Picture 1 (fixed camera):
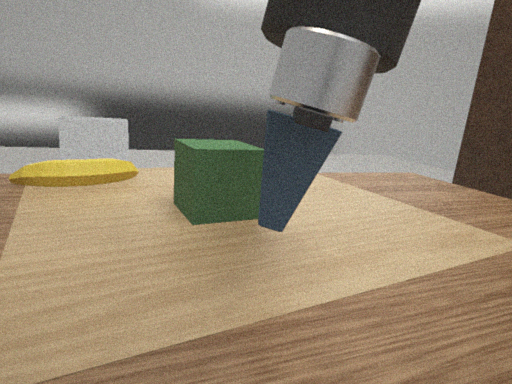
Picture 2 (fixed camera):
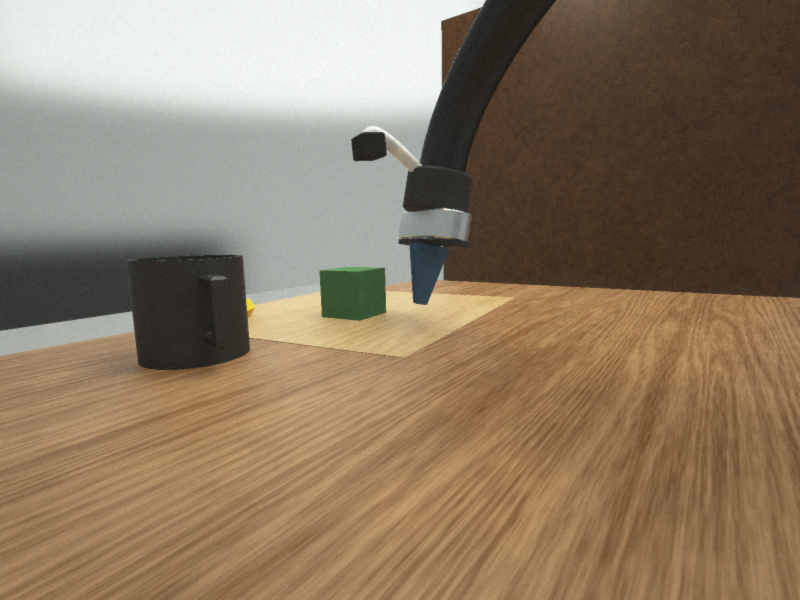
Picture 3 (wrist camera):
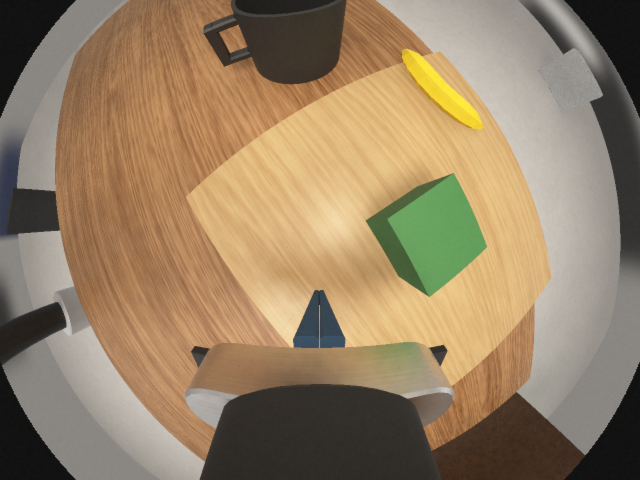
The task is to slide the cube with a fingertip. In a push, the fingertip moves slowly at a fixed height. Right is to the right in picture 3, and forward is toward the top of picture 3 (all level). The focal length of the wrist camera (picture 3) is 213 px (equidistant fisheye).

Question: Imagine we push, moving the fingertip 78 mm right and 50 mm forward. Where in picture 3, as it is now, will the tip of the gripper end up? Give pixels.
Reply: (418, 232)

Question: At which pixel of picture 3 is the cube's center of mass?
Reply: (424, 232)

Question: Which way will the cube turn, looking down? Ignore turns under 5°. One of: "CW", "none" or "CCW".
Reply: none
